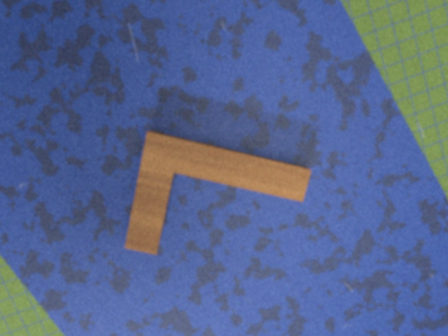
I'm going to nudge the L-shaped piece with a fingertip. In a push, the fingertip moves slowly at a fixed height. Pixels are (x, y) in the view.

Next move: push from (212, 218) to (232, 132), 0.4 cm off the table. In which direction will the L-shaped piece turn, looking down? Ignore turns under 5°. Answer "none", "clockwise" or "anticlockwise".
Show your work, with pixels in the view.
In the view, it goes mostly up.
The center of mass is at (199, 180).
The push's line passes right of the center of mass.
Pushing up, right of the center of mass, turns it counterclockwise.
Answer: anticlockwise
